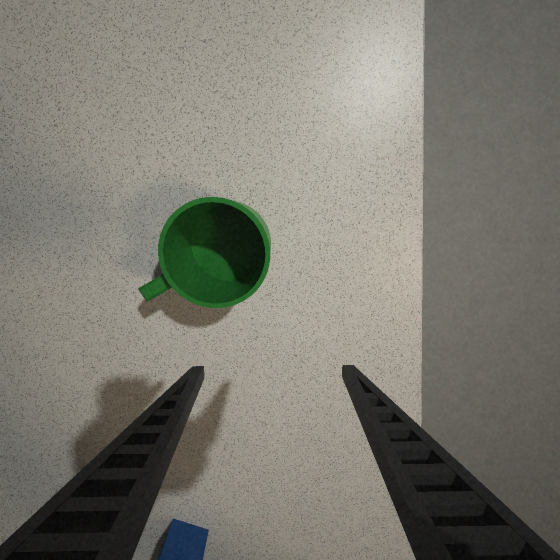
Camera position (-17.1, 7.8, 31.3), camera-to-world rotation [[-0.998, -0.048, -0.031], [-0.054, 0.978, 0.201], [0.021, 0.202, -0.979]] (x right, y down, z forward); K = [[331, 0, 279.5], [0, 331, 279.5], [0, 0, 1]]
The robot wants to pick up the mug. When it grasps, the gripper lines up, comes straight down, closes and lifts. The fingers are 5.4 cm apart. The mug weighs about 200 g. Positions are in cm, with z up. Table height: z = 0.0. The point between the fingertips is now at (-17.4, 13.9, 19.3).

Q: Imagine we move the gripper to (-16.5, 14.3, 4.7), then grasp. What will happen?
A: A finger hits the mug on the way in.

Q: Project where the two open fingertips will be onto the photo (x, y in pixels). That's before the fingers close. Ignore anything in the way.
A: (228, 291) and (293, 291)

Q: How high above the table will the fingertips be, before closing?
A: 4.7 cm
